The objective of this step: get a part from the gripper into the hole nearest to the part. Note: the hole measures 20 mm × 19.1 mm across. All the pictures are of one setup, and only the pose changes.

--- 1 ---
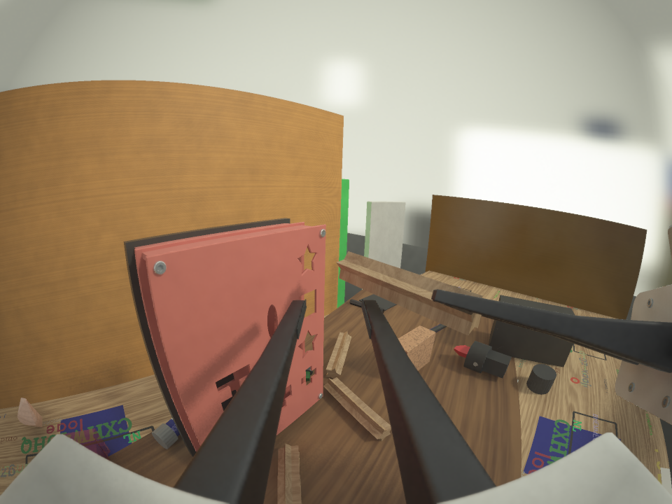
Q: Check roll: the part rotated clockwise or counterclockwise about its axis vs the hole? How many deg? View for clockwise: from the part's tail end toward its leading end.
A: clockwise, 3°

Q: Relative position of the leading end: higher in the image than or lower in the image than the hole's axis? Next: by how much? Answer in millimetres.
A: higher, 2.2 mm
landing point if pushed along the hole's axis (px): x=306, y=256
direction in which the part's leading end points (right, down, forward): [-0.61, -0.21, 0.76]
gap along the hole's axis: 32.1 mm

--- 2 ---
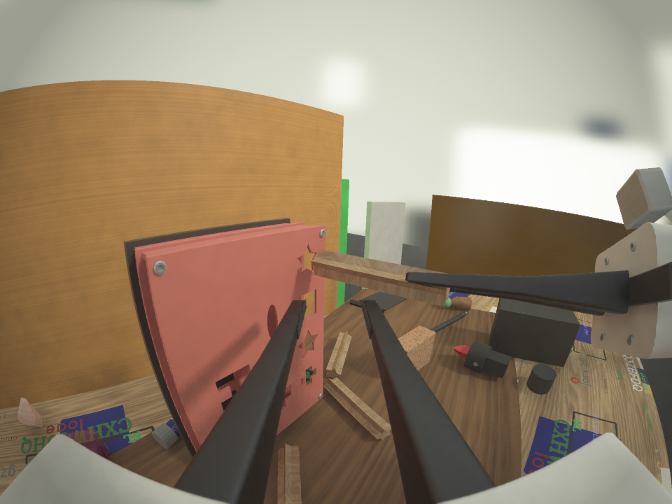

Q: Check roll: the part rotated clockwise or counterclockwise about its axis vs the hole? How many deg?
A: 0°

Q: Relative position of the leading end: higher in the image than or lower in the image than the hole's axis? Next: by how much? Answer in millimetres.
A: higher, 0.5 mm
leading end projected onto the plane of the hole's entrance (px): x=308, y=259
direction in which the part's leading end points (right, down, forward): [-0.83, -0.16, 0.54]
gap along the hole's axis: 9.3 mm

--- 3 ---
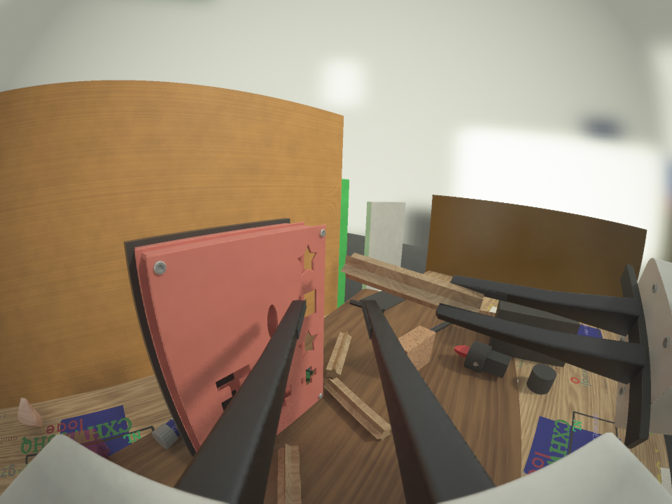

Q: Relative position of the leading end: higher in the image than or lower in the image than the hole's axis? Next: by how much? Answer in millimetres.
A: higher, 3.2 mm
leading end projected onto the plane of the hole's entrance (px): x=313, y=257
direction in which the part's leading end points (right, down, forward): [-0.82, -0.27, 0.50]
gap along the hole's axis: 28.5 mm

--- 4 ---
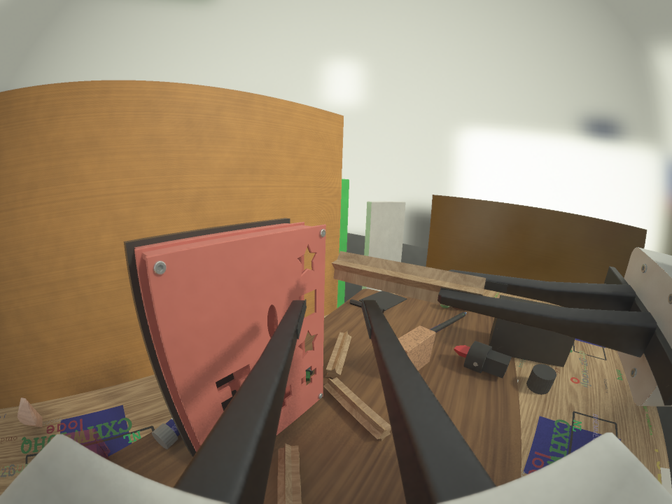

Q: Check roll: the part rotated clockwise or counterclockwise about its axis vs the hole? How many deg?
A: clockwise, 4°

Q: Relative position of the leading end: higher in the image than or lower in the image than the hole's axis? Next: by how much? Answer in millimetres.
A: higher, 1.3 mm
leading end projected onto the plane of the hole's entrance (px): x=304, y=257
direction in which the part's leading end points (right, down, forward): [-0.83, -0.16, 0.54]
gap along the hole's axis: 27.9 mm
